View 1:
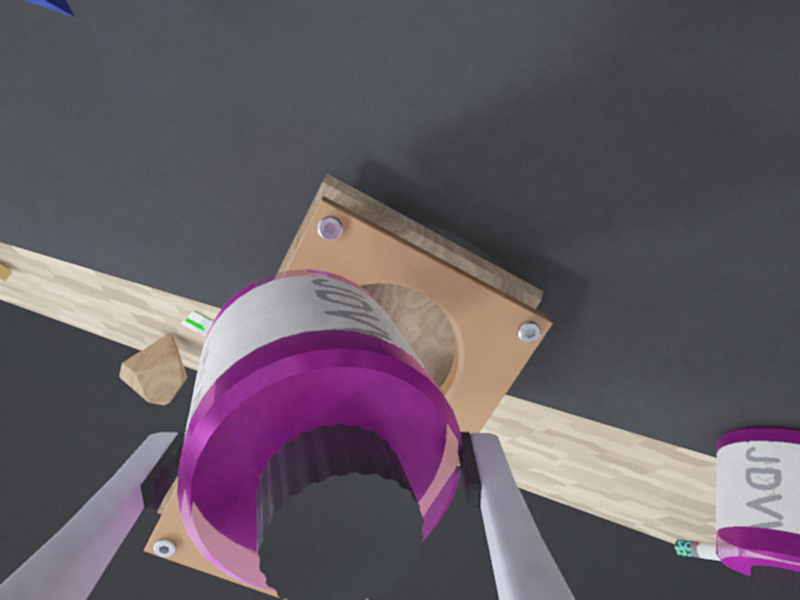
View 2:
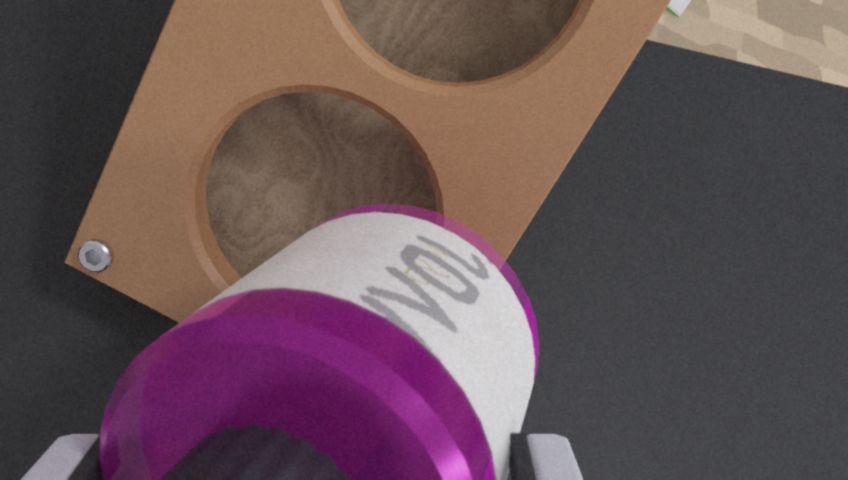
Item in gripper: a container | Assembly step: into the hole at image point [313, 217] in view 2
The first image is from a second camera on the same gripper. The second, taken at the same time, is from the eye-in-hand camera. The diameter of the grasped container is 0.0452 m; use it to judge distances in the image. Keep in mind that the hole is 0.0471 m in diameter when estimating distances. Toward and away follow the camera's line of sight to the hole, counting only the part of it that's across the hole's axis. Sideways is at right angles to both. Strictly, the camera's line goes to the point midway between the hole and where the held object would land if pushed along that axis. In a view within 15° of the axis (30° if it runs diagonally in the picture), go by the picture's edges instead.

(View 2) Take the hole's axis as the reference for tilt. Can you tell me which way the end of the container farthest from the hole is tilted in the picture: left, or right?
Left
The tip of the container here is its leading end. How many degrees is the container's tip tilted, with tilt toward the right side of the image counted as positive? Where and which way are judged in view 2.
10°
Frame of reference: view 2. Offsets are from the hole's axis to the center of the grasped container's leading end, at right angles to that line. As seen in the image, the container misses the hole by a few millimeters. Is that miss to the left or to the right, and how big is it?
To the right, 22.9 mm
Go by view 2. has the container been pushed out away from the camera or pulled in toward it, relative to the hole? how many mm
pushed out away from the camera, 3.5 mm
